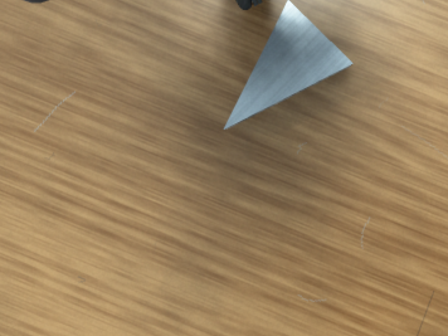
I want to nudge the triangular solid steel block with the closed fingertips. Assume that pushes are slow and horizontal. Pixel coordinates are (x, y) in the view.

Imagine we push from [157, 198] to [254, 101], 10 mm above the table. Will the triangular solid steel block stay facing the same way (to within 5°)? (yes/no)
yes
